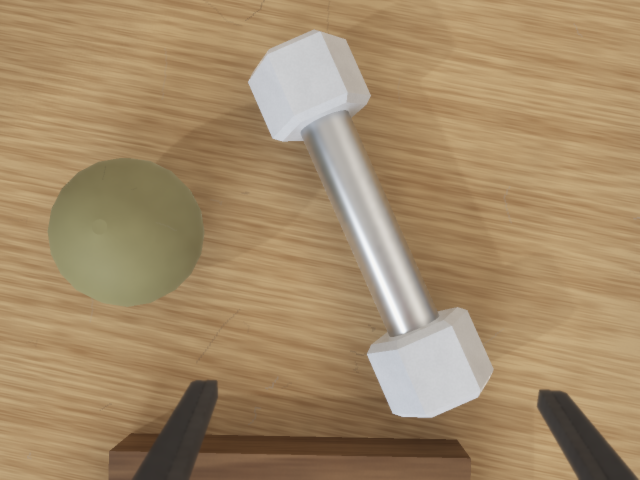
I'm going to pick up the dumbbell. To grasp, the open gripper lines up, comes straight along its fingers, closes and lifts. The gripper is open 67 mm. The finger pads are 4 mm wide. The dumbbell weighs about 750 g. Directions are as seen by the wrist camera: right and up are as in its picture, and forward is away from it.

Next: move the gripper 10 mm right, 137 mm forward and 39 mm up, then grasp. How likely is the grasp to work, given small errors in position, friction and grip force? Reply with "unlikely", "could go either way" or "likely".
could go either way

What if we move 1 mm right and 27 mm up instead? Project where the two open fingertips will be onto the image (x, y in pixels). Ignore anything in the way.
[222, 261] and [540, 268]

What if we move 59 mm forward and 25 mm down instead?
[251, 420] and [466, 427]

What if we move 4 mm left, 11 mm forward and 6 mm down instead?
[208, 399] and [500, 408]

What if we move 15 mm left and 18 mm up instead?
[149, 300] and [467, 309]

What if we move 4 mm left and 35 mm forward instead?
[227, 355] and [474, 362]
